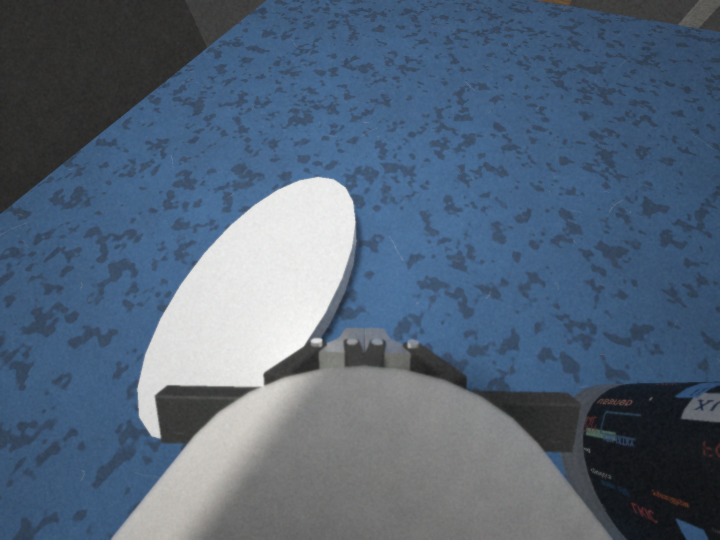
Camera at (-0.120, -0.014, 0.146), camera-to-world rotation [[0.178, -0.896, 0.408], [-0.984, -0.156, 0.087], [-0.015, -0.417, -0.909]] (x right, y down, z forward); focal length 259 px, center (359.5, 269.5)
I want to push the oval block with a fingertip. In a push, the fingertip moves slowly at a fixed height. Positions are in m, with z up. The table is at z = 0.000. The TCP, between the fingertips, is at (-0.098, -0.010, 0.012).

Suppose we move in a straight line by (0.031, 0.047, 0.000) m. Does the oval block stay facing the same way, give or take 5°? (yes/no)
no
